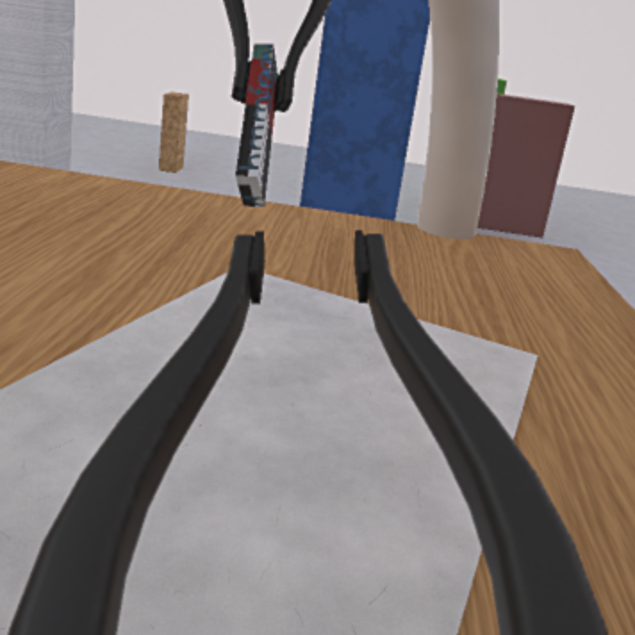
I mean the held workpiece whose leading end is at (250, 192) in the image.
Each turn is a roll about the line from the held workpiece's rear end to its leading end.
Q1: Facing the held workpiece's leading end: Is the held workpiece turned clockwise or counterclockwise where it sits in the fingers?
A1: Counterclockwise
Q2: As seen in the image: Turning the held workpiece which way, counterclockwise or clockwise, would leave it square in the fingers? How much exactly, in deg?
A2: Clockwise, 21 deg
